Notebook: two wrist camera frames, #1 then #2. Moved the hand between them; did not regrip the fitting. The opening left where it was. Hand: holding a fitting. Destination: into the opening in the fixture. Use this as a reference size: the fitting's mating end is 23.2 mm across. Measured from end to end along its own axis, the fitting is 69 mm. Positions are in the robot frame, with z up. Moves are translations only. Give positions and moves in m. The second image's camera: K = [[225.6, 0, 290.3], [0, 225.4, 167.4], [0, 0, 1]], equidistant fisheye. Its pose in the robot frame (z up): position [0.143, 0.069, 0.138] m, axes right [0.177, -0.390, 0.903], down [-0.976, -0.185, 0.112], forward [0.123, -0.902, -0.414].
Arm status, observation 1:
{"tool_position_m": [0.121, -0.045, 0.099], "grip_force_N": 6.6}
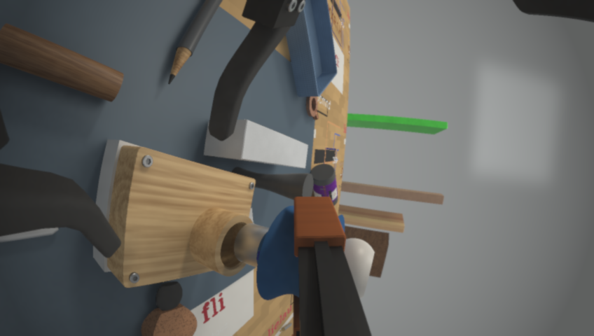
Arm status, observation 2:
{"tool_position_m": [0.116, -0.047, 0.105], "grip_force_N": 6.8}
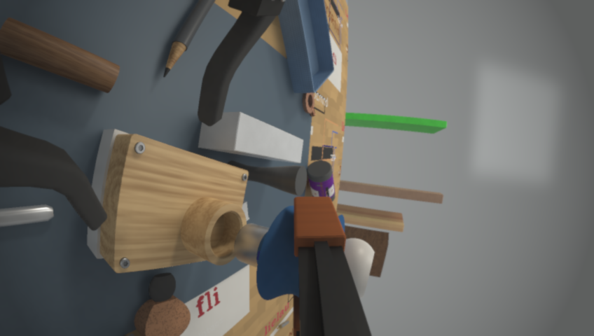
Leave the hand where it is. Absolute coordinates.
[0.116, -0.047, 0.105]
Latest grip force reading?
6.8 N
